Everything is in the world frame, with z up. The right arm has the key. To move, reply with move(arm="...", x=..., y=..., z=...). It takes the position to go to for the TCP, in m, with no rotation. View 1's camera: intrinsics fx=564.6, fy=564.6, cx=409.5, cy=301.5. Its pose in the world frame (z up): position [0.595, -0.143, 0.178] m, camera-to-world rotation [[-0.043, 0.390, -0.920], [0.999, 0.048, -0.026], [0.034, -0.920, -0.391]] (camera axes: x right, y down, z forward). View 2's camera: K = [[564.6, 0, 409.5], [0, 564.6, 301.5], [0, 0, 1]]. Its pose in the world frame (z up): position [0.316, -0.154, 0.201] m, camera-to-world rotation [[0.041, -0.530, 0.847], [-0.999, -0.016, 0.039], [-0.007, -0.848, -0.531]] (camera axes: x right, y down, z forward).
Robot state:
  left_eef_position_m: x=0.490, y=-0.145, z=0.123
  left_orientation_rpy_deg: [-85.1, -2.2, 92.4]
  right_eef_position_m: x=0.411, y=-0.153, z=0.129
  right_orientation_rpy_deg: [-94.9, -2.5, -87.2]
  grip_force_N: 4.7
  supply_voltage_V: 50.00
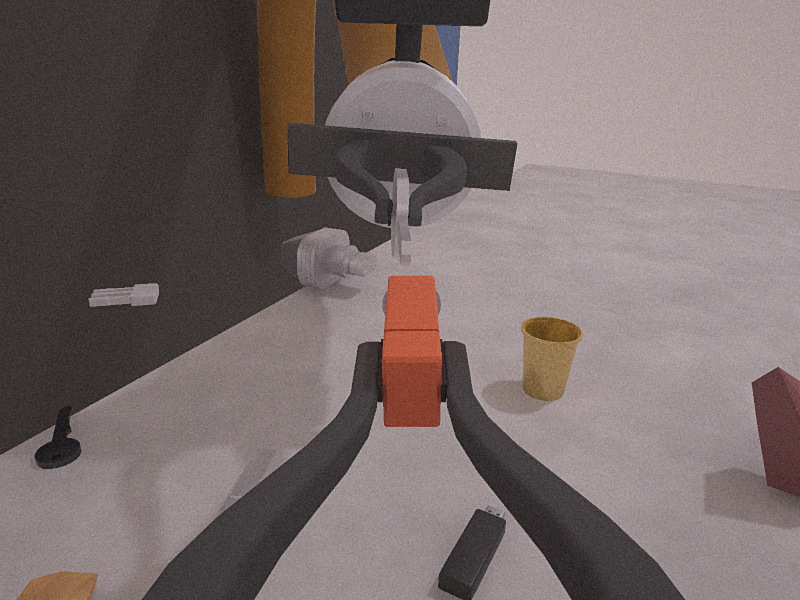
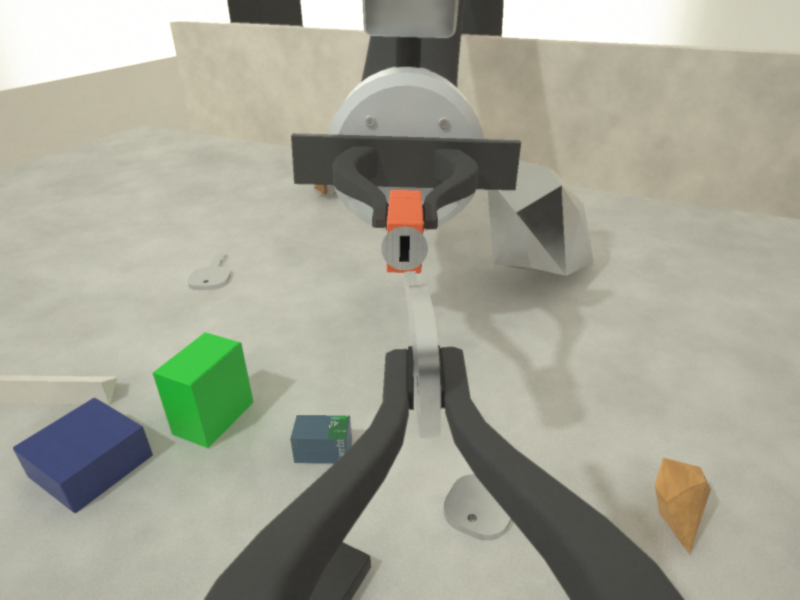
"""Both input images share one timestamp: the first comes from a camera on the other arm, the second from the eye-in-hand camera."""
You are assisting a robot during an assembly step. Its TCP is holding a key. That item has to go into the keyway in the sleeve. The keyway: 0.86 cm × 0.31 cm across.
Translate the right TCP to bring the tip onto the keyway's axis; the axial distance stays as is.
move(arm="right", x=0.411, y=-0.152, z=0.128)
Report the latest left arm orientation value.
[-85.1, -2.2, 92.4]
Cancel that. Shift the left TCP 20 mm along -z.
move(arm="left", x=0.490, y=-0.145, z=0.103)
